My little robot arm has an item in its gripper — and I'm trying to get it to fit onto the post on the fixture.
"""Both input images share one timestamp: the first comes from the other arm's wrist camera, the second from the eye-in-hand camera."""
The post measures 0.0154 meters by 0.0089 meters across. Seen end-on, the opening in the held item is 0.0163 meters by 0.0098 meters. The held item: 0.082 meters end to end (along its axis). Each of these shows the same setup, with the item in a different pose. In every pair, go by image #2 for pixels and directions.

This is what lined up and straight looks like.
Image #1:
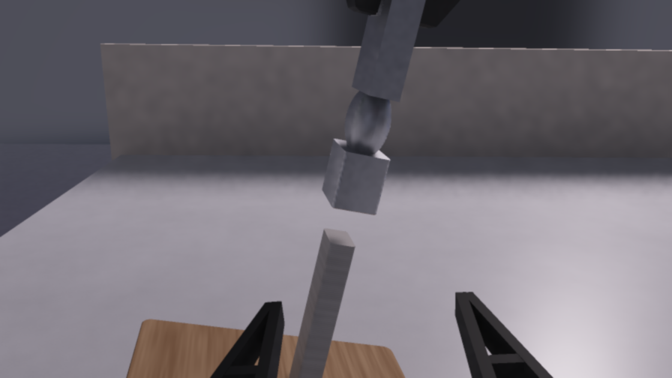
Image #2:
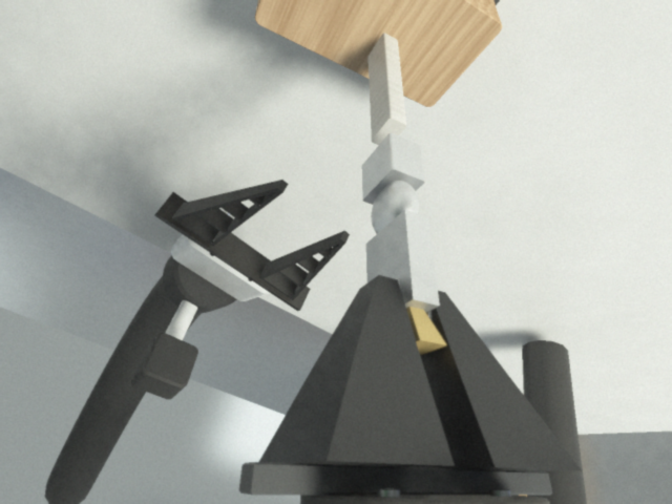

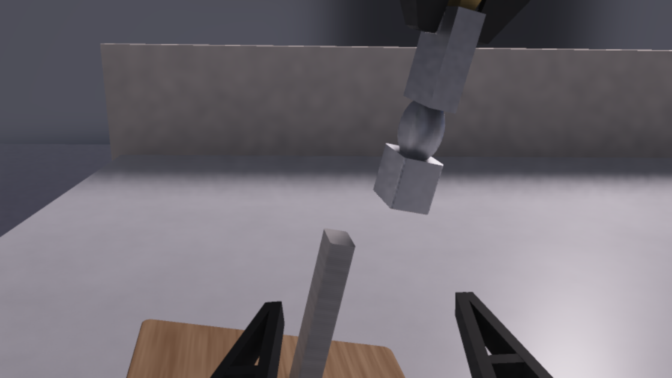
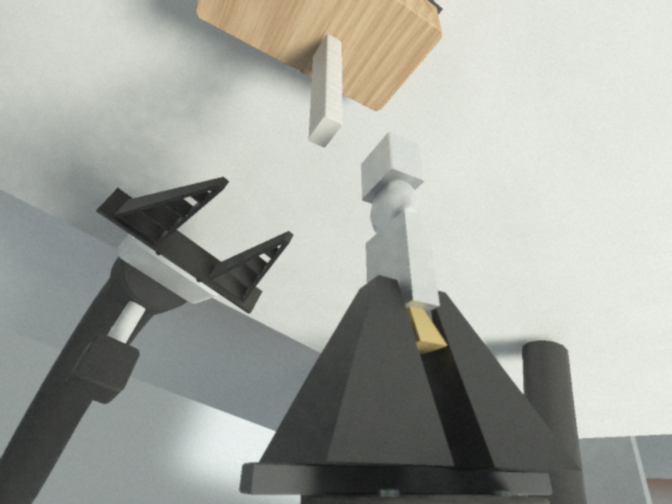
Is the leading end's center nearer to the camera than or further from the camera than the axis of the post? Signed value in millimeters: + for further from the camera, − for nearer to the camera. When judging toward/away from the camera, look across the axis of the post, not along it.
+2.0
